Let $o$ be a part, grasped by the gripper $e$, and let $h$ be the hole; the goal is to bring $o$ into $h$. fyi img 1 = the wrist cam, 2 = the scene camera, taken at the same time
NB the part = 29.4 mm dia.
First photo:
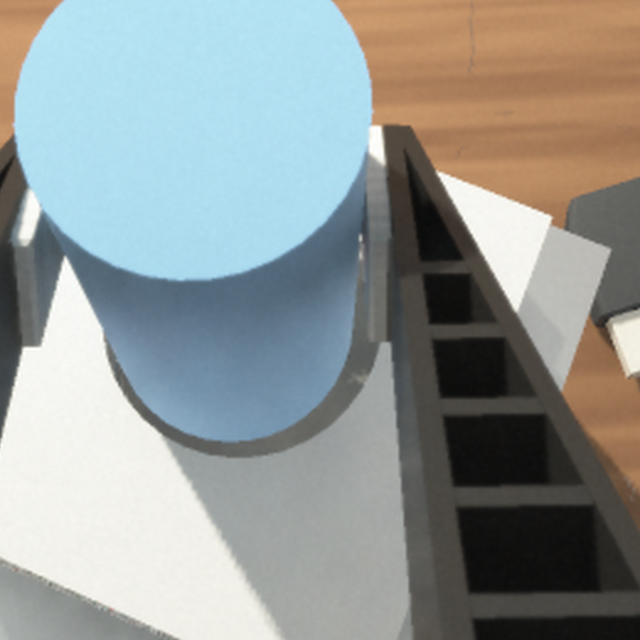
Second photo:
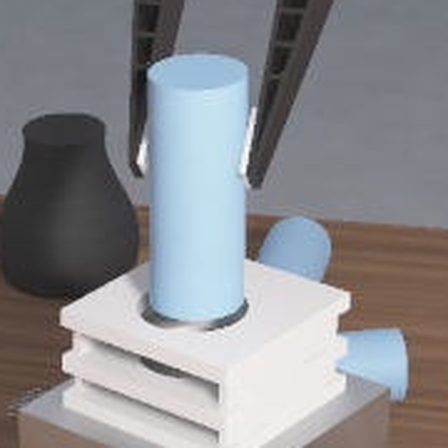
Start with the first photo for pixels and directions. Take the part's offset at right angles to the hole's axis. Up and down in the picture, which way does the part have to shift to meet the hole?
Up

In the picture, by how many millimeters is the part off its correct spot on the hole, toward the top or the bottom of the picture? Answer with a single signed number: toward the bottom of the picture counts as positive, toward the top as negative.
+1 mm

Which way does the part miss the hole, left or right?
left
